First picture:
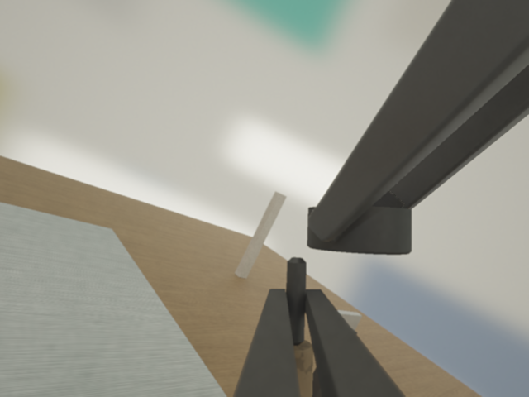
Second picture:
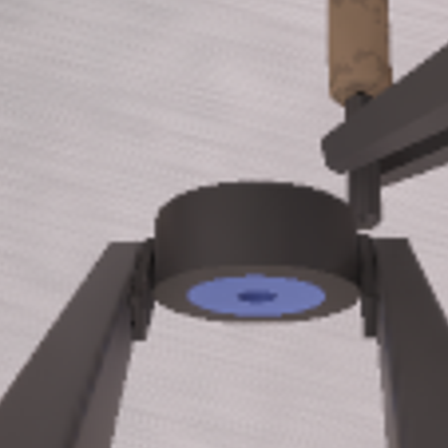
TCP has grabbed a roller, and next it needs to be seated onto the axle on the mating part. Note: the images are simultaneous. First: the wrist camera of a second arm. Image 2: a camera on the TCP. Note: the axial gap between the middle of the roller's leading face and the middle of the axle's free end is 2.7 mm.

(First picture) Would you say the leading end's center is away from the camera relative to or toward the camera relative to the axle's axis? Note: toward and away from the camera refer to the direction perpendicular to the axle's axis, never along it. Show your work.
The first picture: leading end at [357, 250], axle at [297, 257]
The second picture: leading end at [256, 217], axle at [365, 227]
Let g be the gap along the axis, d the offset away from the first picture's camera, and s the offset to the right in the first picture
s ≈ 19.7 mm
In the first picture it looks 3.6 mm out along the axis: 1.0 g + 0.09 d - 0.01 s = 3.6
In the second picture it looks -18.5 mm across the axis (right is positive): -0.94 d - 0.35 s = -18.5
Solving: g = 2.7 mm, d = 12.3 mm
So: away
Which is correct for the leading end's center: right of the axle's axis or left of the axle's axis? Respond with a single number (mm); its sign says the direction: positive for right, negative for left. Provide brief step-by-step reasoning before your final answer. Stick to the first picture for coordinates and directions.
Leading end at [357, 250], axle at [297, 257]
Gap along the axis ≈ 2.7 mm
Pushed straight on, it lands at [356, 257]
Its miss has a component of 59.8 px right
Scale that way ≈ 3.04 px/mm
Offset = 59.8 / 3.04 = 19.7 mm
So: 19.7
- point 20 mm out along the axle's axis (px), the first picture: [299, 196]
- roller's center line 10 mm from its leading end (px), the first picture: [357, 221]
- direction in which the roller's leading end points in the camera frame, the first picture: [-0.04, 1.00, -0.08]
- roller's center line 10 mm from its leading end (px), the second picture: [256, 272]
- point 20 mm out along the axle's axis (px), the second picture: [368, 333]
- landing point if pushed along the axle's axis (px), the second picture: [256, 203]
